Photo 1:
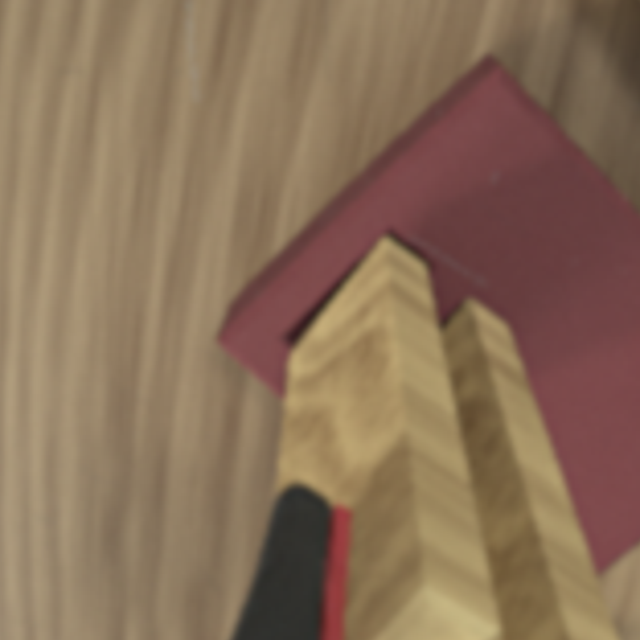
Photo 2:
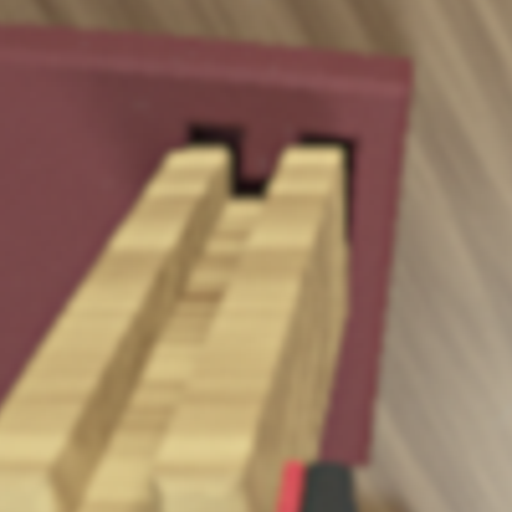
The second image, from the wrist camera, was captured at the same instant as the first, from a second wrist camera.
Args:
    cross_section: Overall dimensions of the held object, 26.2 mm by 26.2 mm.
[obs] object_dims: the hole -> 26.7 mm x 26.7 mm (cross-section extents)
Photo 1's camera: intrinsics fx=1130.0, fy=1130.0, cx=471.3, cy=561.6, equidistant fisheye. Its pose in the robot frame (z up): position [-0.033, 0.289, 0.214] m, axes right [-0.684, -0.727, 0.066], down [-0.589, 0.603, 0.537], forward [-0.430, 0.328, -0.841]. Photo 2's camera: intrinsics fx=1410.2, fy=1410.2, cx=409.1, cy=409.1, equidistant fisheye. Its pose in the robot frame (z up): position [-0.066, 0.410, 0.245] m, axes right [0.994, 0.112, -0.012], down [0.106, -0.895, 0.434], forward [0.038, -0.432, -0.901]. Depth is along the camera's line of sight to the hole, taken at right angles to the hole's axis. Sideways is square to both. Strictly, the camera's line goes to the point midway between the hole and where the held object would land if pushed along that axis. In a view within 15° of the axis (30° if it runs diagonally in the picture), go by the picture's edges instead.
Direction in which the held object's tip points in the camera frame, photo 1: [-0.10, -0.54, 0.84]
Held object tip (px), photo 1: (398, 337)
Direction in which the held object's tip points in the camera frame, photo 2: [0.04, -0.45, 0.89]
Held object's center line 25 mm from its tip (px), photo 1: (405, 397)
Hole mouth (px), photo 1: (392, 337)
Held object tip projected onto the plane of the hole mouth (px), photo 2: (264, 221)
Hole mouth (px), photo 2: (264, 212)

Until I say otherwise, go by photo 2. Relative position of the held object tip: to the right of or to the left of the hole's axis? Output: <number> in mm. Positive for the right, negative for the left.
1

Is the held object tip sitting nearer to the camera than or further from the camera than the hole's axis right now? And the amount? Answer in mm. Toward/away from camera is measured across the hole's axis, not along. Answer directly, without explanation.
1 mm further
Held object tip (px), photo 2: (262, 227)

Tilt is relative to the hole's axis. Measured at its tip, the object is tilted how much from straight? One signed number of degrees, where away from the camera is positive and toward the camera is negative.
-1.6°
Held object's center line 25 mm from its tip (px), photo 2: (238, 286)
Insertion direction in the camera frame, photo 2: [0.01, -0.43, 0.90]

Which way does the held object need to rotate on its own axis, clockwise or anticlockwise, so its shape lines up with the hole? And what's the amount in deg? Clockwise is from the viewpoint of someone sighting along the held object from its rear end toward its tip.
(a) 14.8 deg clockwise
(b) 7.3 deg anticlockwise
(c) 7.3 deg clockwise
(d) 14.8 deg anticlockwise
c

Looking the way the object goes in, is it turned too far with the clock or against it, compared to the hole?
Against it
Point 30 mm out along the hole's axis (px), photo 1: (393, 409)
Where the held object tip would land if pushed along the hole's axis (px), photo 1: (398, 331)
